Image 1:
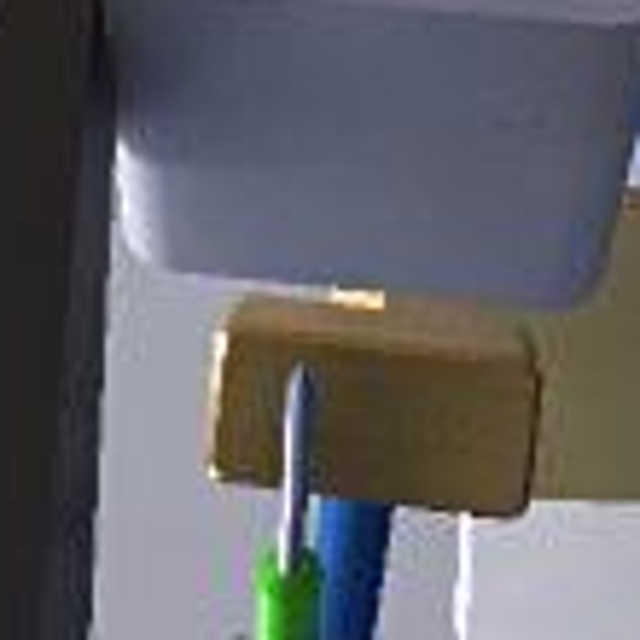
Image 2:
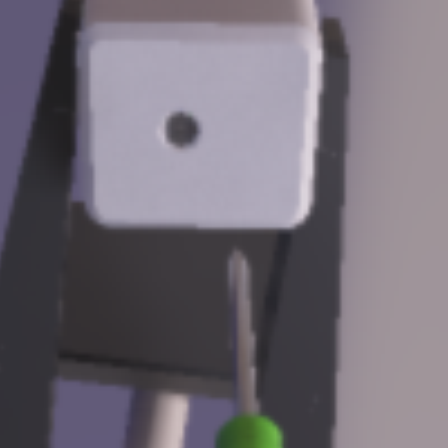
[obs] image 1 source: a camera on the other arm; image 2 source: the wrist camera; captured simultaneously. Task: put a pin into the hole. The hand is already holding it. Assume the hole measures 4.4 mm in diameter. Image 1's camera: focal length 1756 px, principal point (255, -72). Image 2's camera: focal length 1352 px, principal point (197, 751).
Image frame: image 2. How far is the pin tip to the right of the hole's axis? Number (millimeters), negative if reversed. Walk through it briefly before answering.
Tip at (236, 250), hole at (180, 131)
Gap along the axis ≈ 30.0 mm
Pushed straight in, it lands at (232, 137)
Its miss has a component of 52.0 px to the right
Scale that way ≈ 7.74 px/mm
Offset = 52.0 / 7.74 = 6.7 mm
So: 6.7

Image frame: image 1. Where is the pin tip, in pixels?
(302, 364)

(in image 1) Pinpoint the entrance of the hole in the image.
(407, 138)

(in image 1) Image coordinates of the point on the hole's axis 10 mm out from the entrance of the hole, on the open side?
(399, 222)

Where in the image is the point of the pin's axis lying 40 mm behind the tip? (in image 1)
(290, 593)

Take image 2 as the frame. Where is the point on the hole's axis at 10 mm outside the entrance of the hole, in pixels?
(179, 165)

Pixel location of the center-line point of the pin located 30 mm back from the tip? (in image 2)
(245, 405)

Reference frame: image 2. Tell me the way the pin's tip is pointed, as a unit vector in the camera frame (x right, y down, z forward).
[-0.01, -0.76, 0.65]

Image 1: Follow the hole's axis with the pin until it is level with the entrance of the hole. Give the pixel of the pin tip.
(308, 136)
